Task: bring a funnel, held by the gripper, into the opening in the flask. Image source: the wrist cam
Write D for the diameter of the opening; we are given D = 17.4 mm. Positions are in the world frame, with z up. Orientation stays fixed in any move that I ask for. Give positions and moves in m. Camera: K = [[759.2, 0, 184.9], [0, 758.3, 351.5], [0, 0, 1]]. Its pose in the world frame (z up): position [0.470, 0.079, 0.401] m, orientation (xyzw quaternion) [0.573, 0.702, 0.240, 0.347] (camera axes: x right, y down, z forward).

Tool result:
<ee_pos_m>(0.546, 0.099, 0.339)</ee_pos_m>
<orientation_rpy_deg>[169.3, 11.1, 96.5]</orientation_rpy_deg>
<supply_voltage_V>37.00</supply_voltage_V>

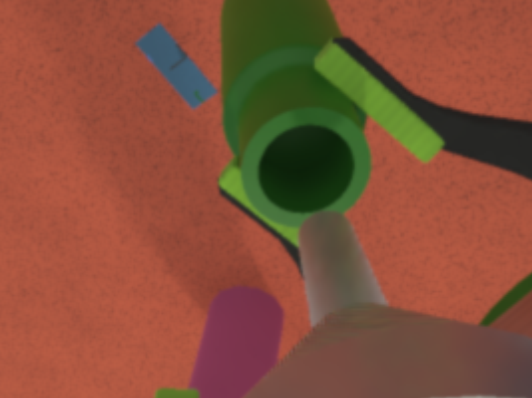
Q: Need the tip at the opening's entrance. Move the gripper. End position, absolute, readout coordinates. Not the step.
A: (0.545, 0.094, 0.323)
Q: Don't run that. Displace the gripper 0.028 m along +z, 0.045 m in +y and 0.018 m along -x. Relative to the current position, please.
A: (-0.018, 0.045, 0.028)
